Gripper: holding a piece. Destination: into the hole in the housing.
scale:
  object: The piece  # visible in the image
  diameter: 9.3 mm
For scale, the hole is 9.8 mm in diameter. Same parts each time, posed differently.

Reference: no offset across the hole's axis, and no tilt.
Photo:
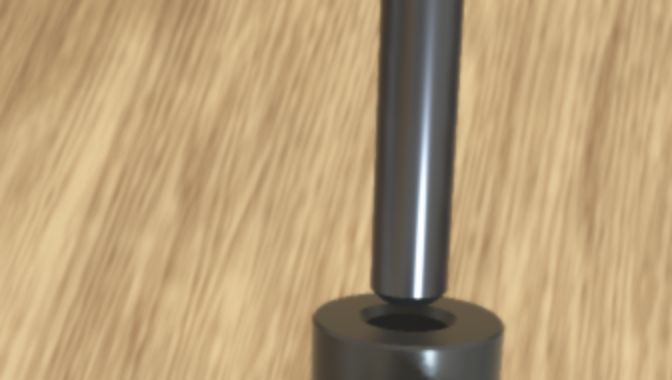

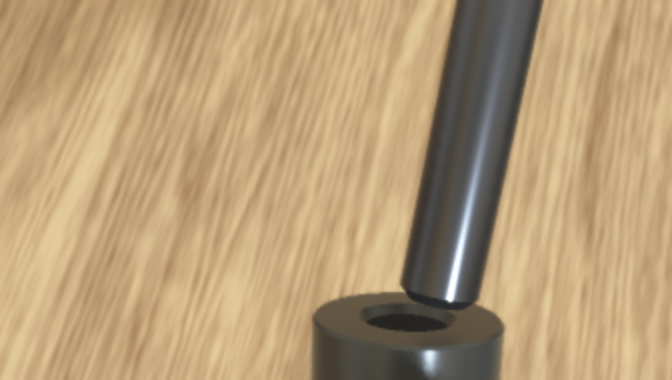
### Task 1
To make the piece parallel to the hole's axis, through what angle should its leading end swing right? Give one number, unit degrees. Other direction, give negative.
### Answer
8
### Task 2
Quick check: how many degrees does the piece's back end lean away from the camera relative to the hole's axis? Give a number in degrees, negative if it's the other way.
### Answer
5
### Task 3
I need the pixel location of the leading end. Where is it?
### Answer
(436, 302)
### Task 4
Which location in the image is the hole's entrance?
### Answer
(407, 316)

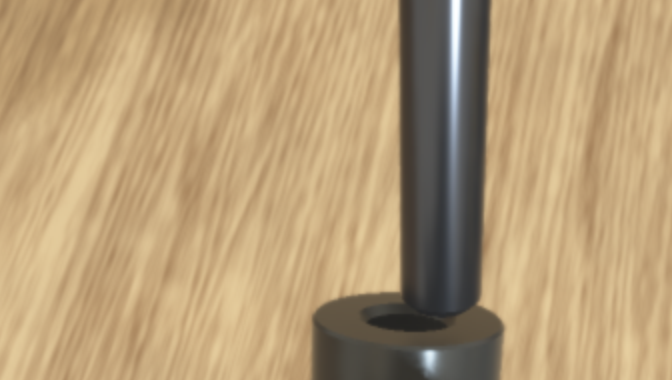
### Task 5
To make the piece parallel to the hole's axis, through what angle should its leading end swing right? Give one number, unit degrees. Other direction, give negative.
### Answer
-2
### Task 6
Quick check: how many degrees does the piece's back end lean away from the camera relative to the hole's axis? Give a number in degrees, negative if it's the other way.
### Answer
-11
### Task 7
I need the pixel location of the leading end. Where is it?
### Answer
(440, 304)
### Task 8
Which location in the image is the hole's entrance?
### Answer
(407, 316)

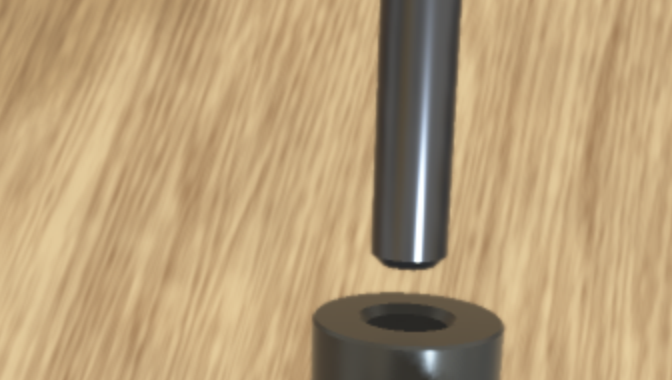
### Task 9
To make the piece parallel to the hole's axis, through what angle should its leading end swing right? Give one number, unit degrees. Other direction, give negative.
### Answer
0
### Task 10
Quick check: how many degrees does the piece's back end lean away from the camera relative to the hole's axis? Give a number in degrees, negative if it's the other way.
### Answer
0
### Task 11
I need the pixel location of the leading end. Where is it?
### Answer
(408, 263)
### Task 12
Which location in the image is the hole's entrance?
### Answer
(407, 316)

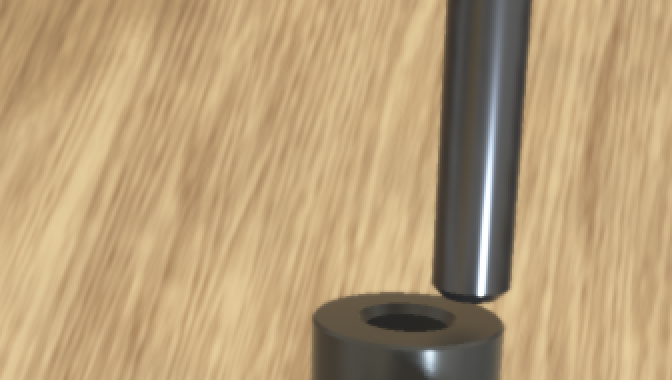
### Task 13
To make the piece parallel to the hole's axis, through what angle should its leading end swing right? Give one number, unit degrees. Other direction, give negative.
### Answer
0
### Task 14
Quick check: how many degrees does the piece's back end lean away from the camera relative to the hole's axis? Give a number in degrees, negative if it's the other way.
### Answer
0
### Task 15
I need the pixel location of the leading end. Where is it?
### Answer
(470, 295)
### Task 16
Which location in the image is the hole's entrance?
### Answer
(407, 316)

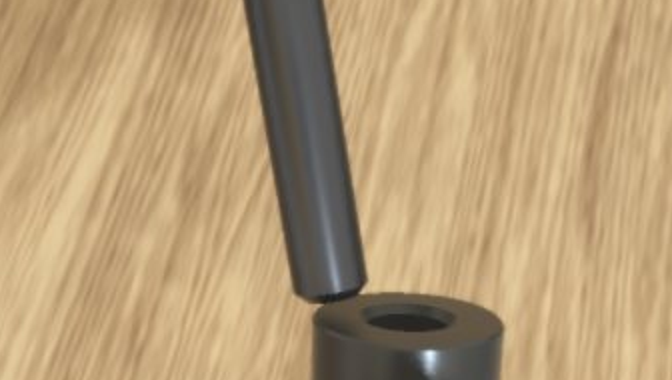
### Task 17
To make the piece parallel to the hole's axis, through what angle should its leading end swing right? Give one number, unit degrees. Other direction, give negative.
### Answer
-11
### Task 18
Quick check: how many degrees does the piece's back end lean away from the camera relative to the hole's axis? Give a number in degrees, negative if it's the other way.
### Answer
4
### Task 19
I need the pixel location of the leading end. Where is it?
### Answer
(332, 297)
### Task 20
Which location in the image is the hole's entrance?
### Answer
(407, 316)
